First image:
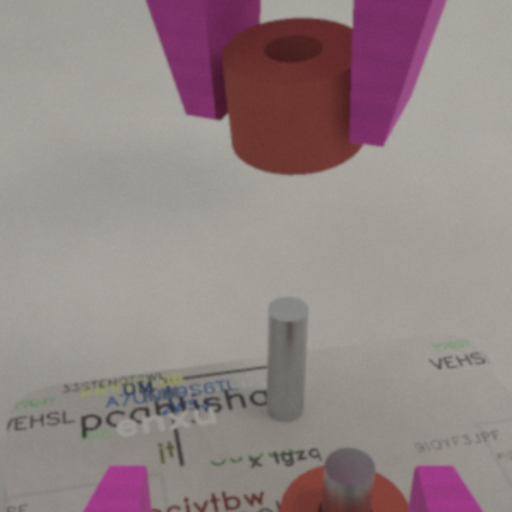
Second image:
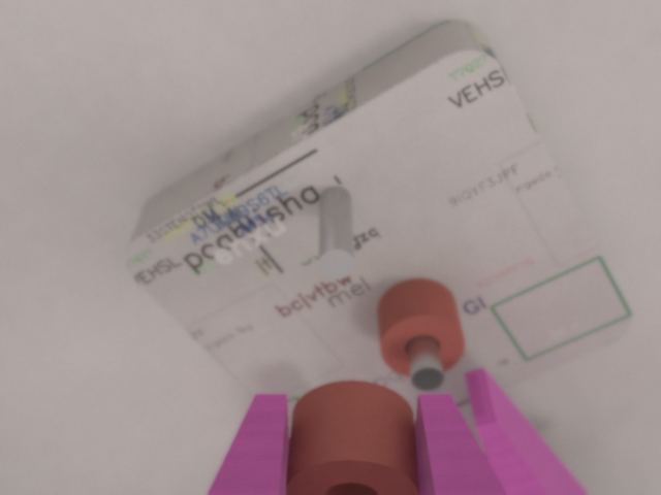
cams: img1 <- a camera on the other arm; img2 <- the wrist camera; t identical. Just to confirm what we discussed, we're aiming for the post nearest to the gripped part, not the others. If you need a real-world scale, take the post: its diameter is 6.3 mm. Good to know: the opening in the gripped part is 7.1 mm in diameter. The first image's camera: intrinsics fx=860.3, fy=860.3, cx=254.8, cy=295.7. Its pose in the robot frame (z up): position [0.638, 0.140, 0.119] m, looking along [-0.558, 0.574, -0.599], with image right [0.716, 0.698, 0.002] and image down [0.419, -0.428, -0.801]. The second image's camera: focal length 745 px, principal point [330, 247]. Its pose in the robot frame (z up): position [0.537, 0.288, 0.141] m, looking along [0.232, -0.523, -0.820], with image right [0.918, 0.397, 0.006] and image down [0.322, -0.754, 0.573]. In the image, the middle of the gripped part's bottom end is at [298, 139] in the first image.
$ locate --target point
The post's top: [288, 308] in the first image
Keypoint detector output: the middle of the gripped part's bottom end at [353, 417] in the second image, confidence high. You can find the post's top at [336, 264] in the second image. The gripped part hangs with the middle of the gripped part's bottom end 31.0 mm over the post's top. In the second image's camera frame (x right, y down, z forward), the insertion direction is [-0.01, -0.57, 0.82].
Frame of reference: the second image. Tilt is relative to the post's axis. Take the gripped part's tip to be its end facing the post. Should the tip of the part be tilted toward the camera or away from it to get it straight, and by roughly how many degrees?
Away from the camera, 6°
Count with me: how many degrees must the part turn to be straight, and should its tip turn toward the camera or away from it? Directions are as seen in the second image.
6 degrees, away from the camera.
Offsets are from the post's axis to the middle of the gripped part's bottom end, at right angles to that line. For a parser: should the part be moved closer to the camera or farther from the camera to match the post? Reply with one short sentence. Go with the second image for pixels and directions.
It should be moved closer to the camera.
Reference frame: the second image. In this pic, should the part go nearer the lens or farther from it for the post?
Nearer
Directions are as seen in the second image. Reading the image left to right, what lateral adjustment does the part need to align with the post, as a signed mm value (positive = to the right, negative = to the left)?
-1.8 mm
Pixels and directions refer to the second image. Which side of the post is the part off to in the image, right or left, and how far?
Right, 1.8 mm
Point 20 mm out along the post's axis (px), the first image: [291, 196]
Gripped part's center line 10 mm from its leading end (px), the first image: [294, 67]
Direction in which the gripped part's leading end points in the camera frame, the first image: [0.08, 0.74, 0.66]
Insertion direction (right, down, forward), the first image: [0.00, 0.80, 0.60]
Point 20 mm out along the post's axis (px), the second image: [338, 343]
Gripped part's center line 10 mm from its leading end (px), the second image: [351, 481]
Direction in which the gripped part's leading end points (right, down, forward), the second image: [0.04, -0.66, 0.75]
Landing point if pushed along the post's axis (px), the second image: [347, 283]
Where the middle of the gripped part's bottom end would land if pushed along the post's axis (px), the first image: [291, 326]
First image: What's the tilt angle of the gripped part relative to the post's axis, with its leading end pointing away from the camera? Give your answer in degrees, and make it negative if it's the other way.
5
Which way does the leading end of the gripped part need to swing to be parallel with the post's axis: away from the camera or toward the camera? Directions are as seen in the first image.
Toward
